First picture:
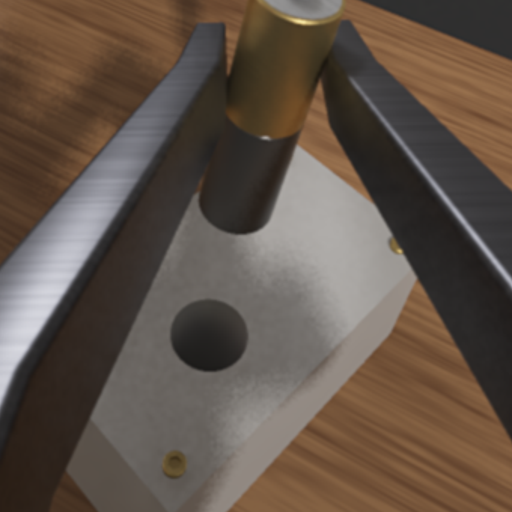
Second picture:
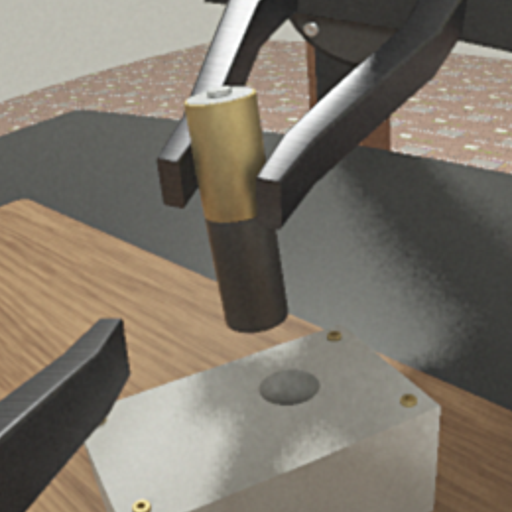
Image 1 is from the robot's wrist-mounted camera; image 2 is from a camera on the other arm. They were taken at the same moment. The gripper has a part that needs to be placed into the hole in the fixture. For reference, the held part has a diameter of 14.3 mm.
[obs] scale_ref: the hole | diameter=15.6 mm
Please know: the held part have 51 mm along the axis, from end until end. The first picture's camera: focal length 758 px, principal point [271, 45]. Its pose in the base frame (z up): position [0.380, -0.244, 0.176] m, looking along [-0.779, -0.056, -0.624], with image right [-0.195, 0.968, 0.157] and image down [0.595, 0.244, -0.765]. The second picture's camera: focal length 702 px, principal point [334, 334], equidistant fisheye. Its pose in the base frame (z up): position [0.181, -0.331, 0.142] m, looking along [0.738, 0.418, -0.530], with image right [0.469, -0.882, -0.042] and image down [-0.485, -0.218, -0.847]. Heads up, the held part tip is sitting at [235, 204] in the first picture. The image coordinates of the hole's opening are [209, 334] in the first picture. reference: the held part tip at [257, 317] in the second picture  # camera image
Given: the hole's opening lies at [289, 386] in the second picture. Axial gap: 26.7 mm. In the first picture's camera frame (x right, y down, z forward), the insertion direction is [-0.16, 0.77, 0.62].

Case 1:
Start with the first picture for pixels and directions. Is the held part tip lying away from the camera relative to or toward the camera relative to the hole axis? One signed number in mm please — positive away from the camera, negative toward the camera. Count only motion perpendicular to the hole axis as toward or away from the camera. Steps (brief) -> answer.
The first picture: bottom at [235, 204], hole at [209, 334]
The second picture: bottom at [257, 317], hole at [289, 386]
Let g be the gap along the axis, d the offset away from the first picture's camera, and s the offset to the right in the first picture
s ≈ 0.0 mm
In the first picture it looks 23.2 mm out along the axis: 0.5 g + 0.87 d = 23.2
In the second picture it looks 15.9 mm out along the axis: 0.81 g - 0.51 d + 0.29 s = 15.9
Solving: g = 26.7 mm, d = 11.3 mm
Answer: 11.3

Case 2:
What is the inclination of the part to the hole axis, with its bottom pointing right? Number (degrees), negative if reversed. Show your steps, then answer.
Bottom at [235, 204]
30 mm back along its center line: [270, 89]
If it were straight, that would be at [259, 87]
The difference has a component of 11.1 px right
At about 6.12 px/mm, that's 11.1 / 6.12 = 1.8 mm
Its rear end leans asin(1.8 / 30) = 3° that way, so its bottom points left
Answer: -3
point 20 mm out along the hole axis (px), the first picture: [221, 276]
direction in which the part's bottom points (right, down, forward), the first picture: [-0.22, 0.76, 0.62]
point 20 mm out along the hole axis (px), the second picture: [282, 319]
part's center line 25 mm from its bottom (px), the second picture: [238, 213]
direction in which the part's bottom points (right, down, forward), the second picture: [0.10, 0.85, 0.51]
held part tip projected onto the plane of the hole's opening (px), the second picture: [268, 412]
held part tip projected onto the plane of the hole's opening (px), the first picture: [219, 285]

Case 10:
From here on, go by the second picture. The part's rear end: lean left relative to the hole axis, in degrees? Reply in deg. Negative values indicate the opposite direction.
3

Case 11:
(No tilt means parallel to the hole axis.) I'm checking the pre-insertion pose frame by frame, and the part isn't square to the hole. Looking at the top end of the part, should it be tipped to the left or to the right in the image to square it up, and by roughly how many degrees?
To the right, about 3°
